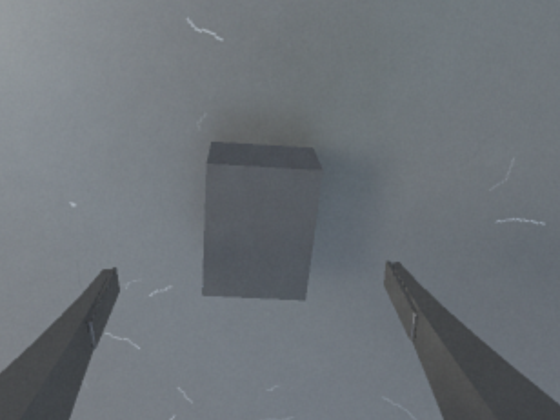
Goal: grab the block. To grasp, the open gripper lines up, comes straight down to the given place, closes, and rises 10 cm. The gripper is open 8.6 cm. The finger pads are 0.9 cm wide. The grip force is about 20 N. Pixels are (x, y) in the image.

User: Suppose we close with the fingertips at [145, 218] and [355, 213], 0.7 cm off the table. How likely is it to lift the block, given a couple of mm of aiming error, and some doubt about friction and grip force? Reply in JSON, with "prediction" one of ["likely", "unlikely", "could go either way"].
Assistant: {"prediction": "likely"}
